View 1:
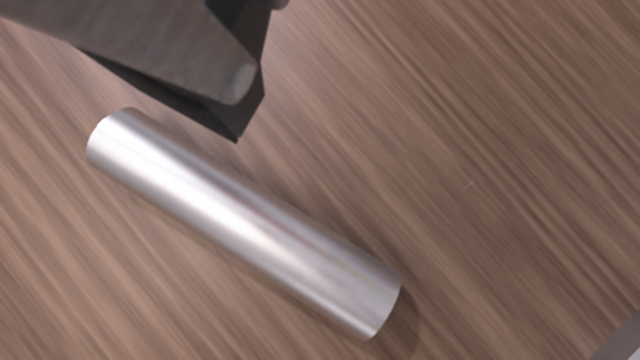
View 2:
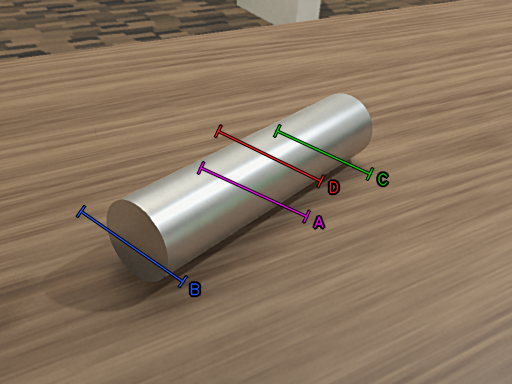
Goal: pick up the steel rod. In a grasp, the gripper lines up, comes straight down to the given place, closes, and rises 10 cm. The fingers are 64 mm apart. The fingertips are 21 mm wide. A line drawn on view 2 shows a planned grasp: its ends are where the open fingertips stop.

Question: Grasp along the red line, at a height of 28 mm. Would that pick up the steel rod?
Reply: No
